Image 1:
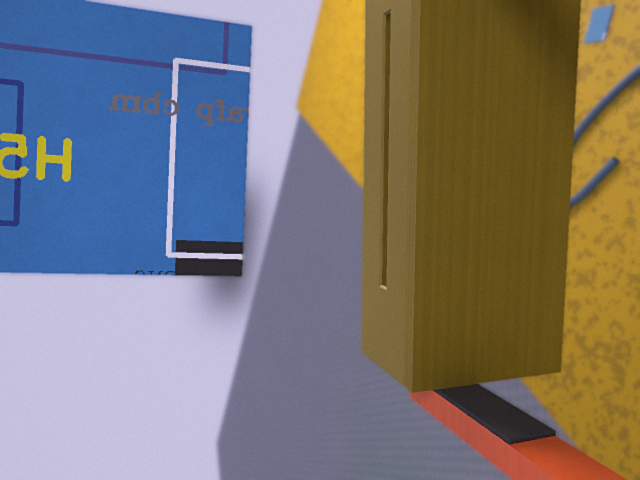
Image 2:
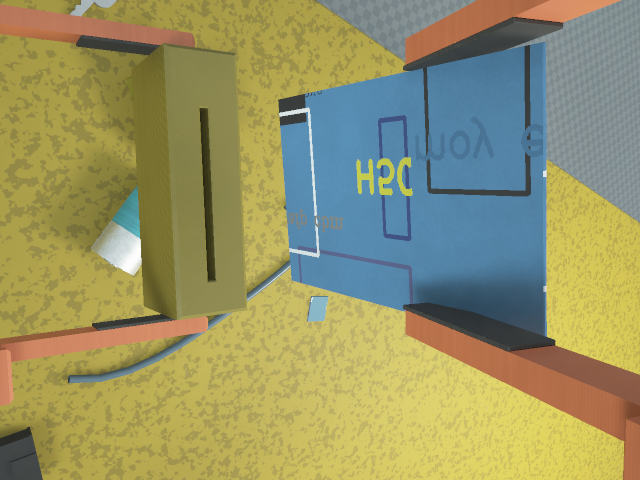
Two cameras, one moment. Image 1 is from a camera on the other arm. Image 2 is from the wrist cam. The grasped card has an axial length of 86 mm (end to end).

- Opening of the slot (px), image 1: (384, 153)
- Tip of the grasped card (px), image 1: (247, 151)
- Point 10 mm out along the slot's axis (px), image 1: (339, 153)
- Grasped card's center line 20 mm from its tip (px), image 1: (150, 143)
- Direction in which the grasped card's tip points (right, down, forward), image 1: [0.95, 0.04, 0.30]
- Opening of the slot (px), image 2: (208, 194)
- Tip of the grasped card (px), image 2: (285, 192)
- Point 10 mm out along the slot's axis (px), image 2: (220, 193)
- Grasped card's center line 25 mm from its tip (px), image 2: (336, 194)
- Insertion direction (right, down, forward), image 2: [-0.56, -0.02, 0.83]
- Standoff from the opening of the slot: 26 mm
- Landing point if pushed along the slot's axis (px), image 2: (247, 195)
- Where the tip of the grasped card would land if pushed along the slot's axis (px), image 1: (359, 153)
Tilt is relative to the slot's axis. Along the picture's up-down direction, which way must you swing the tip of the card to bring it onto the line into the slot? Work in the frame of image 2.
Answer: Downward
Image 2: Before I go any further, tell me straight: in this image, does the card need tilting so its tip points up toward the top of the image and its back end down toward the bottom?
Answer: No
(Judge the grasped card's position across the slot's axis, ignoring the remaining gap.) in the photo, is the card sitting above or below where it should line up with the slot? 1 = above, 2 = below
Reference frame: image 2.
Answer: 2
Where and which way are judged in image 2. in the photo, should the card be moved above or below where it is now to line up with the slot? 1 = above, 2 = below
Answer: 1
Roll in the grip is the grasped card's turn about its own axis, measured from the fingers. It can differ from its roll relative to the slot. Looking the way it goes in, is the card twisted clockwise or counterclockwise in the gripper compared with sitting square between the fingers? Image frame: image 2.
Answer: It's twisted counterclockwise in the gripper.
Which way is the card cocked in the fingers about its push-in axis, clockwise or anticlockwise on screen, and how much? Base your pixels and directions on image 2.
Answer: anticlockwise, 5°
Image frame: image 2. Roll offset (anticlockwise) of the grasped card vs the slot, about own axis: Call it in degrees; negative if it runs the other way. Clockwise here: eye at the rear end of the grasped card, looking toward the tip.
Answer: 5
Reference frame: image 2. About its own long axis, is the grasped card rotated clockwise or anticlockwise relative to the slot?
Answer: Anticlockwise
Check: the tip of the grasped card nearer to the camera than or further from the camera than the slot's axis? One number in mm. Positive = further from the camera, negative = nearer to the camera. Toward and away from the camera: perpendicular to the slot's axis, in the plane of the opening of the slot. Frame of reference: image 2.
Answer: 14
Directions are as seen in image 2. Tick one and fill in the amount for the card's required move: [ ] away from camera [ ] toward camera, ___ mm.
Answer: Toward camera, 14 mm
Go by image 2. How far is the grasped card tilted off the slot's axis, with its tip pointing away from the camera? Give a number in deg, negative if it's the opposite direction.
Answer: -1
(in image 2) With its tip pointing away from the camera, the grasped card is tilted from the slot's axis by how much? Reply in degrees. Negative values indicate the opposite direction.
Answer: -1
